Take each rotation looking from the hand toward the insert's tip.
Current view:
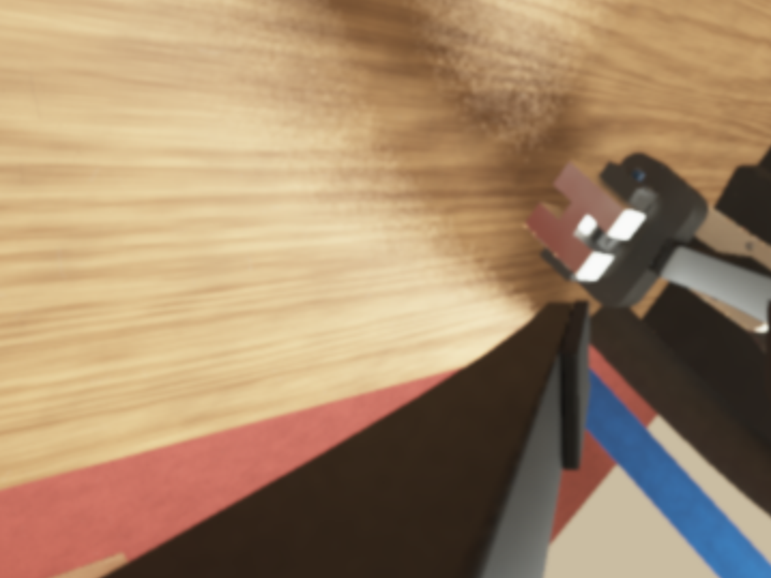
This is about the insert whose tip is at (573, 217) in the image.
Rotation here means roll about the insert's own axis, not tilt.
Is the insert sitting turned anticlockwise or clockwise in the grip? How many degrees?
Anticlockwise, 6 deg
